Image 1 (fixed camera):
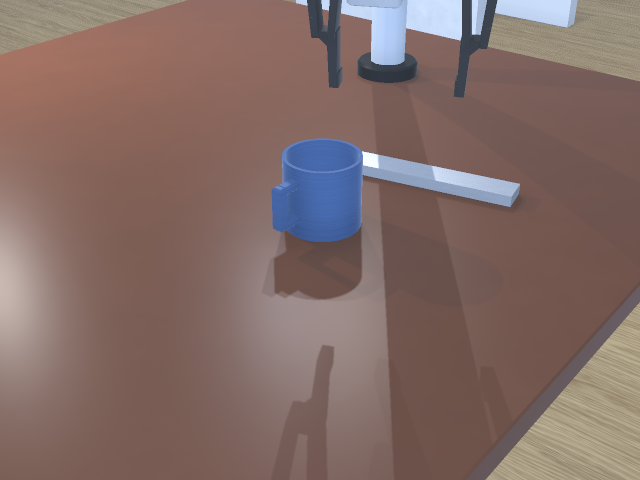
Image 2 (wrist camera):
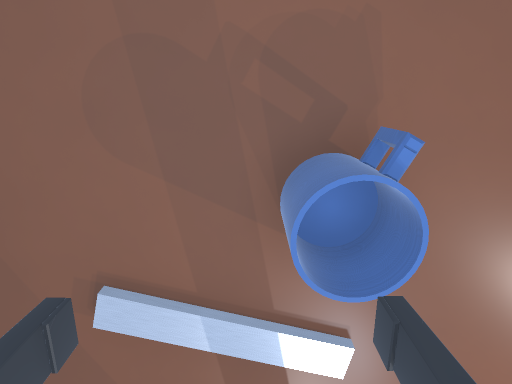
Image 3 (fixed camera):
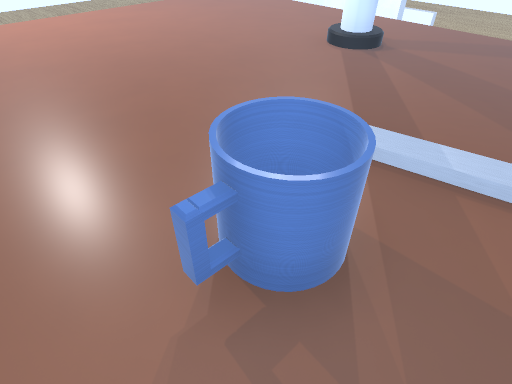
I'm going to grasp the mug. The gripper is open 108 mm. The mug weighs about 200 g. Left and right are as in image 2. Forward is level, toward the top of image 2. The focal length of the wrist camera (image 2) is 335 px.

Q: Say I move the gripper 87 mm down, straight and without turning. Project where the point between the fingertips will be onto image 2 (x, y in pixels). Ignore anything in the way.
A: (236, 229)

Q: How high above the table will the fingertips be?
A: 68 mm

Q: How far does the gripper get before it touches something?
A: All the way

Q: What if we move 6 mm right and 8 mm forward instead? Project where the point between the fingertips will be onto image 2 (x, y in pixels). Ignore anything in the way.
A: (242, 300)

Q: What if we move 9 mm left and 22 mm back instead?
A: (203, 370)

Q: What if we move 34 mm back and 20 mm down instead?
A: (231, 356)

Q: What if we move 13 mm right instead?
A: (260, 319)

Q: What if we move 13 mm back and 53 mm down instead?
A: (234, 276)

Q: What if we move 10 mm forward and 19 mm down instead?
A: (228, 270)

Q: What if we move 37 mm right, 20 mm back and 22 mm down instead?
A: (314, 327)
